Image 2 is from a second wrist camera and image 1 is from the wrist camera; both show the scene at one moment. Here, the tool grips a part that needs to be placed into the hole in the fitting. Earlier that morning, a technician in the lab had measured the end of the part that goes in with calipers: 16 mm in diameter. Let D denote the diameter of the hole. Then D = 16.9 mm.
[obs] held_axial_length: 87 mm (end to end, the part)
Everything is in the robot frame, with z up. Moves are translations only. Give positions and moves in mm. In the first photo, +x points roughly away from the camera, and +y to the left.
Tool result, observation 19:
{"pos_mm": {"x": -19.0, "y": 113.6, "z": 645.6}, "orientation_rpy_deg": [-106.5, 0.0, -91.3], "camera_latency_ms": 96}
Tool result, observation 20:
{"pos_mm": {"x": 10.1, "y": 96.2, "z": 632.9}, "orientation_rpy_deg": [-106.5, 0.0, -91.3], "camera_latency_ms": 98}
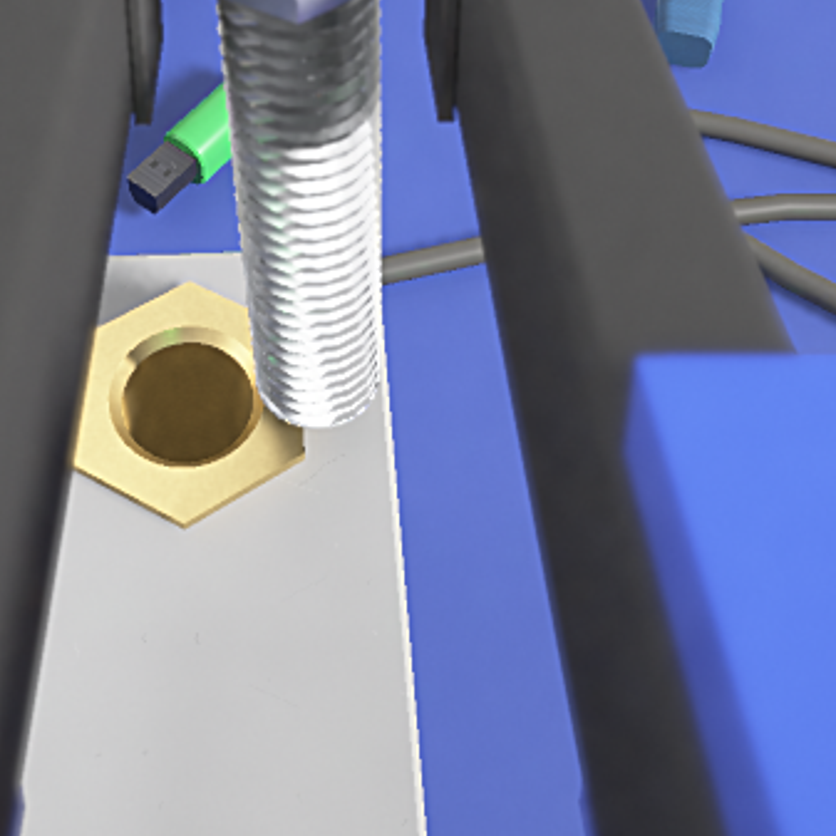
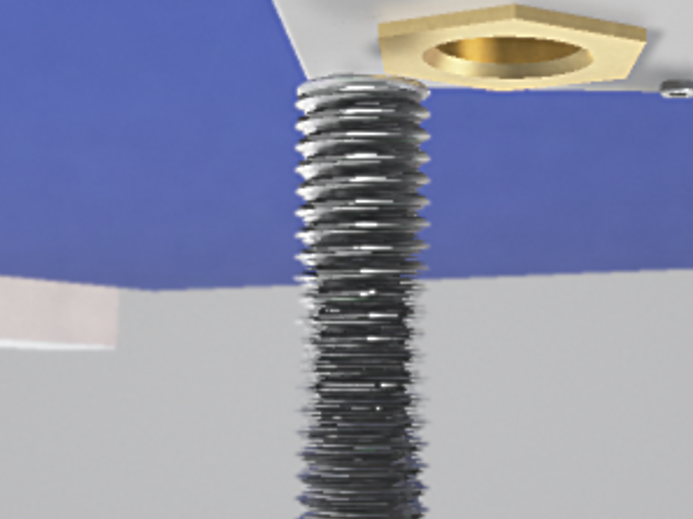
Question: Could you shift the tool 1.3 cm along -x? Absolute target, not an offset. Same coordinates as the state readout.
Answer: {"x": -2.9, "y": 96.2, "z": 632.9}
